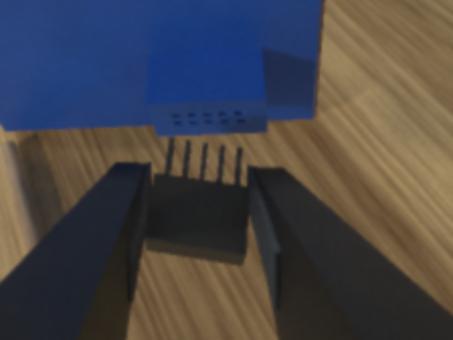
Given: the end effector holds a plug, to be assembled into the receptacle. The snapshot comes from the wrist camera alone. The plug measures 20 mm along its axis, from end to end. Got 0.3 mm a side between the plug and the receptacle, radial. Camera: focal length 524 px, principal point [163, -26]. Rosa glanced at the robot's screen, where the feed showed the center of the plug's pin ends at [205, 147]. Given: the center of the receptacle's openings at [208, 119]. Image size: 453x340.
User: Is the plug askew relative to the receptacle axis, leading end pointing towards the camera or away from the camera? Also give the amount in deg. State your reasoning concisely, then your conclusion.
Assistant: If it were straight, the plug would be seen about 65° from end-on
It's seen about 66° from end-on
Its tail end leans 66 - 65 = 1° away from the camera, so its leading end points towards the camera
=> Towards, 1°
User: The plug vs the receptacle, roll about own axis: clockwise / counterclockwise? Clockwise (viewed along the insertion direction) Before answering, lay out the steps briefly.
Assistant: Across its leading end, its midline runs from [169, 142] to [241, 152]
Matched to the receptacle, that would run from [170, 144] to [241, 149]
So it's rolled about 9° clockwise
=> Clockwise
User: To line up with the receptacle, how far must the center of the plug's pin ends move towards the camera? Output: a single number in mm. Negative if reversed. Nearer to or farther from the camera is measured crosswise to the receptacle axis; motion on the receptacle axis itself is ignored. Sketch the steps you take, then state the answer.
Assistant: Leading end at [205, 147], receptacle at [208, 119]
Gap along the axis ≈ 8.5 mm
Pushed straight in, it lands at [205, 110]
Its miss has a component of 9.0 px towards the camera
Scale that way ≈ 2.17 px/mm
Offset = 9.0 / 2.17 = 4.1 mm
=> -4.1
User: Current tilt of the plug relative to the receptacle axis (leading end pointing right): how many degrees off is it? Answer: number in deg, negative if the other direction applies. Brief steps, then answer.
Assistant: Leading end at [205, 147]
20 mm back along its center line: [194, 251]
If it were straight, that would be at [206, 252]
The difference has a component of 12.3 px left
At about 5.48 px/mm, that's 12.3 / 5.48 = 2.2 mm
Its tail end leans asin(2.2 / 20) = 6° that way, so its leading end points right
=> 6
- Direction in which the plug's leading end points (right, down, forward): [0.15, -0.74, 0.65]
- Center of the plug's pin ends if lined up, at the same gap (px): [208, 155]
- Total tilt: 6°
